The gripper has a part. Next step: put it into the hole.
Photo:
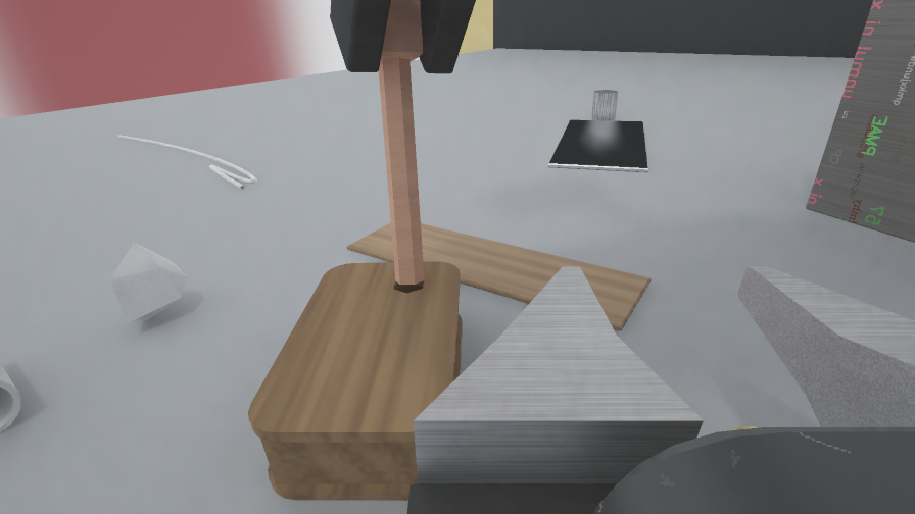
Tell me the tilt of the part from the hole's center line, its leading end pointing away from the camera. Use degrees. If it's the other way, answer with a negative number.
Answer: -14
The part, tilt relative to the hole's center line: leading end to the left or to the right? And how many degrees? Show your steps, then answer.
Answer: Leading end at (409, 280)
50 mm back along its center line: (396, 102)
If it were straight, that would be at (392, 104)
The difference has a component of 5.1 px to the right
At about 3.92 px/mm, that's 5.1 / 3.92 = 1.3 mm
Its back end leans asin(1.3 / 50) = 1° that way, so its leading end points to the left
Answer: 1° left
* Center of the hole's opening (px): (409, 284)
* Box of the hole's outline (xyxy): [394, 276, 423, 291]
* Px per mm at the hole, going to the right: 3.4
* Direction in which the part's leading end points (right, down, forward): [0.05, 0.97, 0.25]
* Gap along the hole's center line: 1.1 mm
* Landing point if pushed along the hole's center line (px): (410, 284)
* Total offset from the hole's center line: 0.3 mm
